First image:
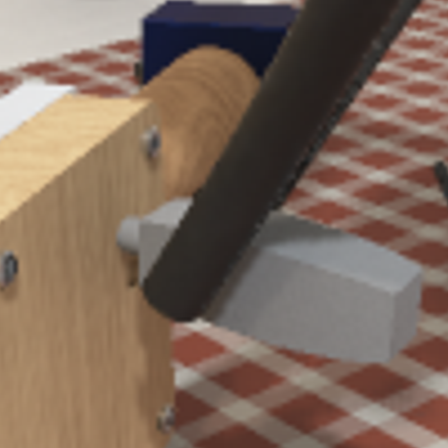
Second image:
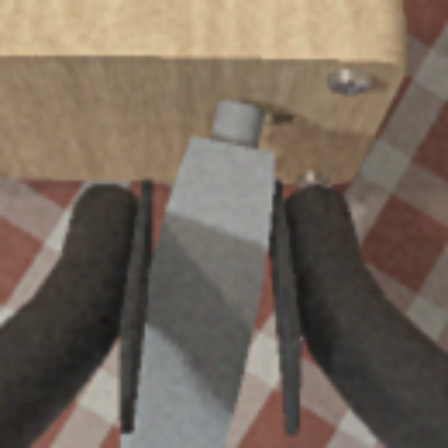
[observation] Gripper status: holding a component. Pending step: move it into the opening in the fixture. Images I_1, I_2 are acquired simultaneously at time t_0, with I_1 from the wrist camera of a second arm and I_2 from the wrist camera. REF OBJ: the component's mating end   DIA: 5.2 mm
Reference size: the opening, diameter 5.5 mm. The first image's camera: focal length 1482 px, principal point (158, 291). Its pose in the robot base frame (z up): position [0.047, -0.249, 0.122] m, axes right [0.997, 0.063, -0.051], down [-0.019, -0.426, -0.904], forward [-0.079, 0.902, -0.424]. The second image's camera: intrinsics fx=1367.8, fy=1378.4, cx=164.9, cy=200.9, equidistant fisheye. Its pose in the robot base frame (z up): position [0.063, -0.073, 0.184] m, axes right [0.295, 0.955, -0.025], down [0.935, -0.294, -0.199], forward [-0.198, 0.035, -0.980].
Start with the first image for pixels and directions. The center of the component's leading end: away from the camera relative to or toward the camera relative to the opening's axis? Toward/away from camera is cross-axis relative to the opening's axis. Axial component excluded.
toward
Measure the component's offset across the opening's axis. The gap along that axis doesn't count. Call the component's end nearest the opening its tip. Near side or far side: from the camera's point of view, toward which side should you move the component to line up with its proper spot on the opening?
Far side
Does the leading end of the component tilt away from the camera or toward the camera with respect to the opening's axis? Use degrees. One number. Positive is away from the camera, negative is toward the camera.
8
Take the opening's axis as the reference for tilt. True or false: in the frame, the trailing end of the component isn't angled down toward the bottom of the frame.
False
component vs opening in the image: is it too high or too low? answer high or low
high
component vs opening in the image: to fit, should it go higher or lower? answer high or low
low
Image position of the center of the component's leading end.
(126, 233)
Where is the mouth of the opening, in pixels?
(134, 271)
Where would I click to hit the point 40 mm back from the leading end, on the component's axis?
(385, 309)
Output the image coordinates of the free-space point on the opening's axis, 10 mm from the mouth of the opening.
(199, 279)
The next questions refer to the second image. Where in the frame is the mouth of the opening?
(272, 119)
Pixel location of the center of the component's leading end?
(241, 107)
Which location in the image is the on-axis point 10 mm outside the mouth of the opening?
(271, 206)
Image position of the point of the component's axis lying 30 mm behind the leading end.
(185, 383)
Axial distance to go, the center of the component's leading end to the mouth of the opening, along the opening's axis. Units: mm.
0.8 mm
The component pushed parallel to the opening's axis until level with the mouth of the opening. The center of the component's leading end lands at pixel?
(241, 100)
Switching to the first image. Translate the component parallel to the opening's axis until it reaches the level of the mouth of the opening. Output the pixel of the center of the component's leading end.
(121, 233)
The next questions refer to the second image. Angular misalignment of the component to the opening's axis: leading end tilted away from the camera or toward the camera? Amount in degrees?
toward, 4°
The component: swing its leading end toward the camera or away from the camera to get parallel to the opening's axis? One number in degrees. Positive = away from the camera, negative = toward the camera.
4
